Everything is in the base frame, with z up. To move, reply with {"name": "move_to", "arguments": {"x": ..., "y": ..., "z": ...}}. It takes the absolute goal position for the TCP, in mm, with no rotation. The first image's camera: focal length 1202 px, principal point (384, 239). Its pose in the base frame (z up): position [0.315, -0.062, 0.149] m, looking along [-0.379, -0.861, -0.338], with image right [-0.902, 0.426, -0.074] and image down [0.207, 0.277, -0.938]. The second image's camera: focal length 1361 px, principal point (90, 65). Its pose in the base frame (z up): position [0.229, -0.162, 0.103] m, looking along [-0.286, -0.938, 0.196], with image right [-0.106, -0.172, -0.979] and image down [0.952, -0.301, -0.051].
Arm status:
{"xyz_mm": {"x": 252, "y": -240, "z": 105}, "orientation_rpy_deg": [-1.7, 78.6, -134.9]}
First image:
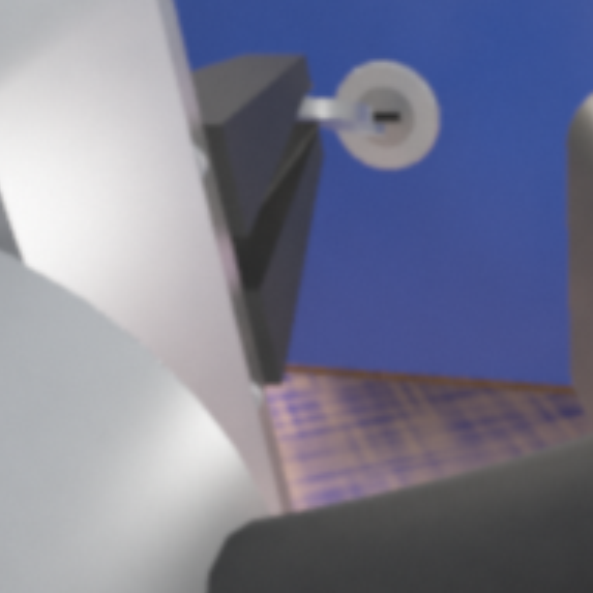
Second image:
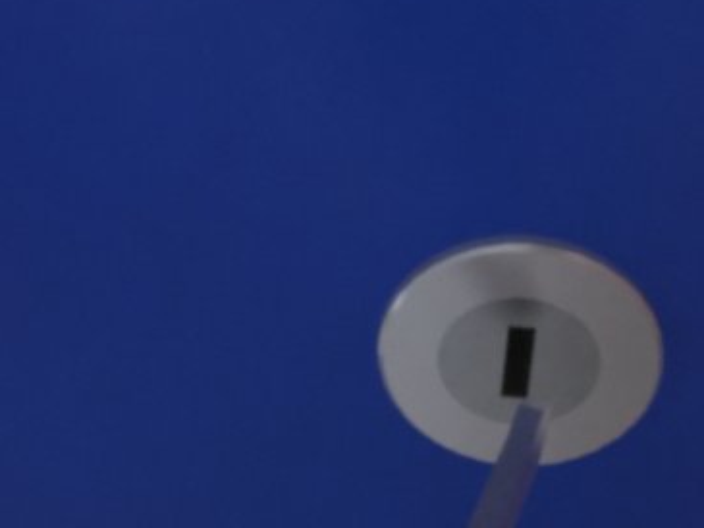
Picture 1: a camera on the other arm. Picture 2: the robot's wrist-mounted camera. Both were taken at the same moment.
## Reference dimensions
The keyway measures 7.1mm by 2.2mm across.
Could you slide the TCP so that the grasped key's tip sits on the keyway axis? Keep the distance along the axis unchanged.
{"name": "move_to", "arguments": {"x": 253, "y": -241, "z": 106}}
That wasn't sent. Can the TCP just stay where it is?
{"name": "move_to", "arguments": {"x": 252, "y": -240, "z": 105}}
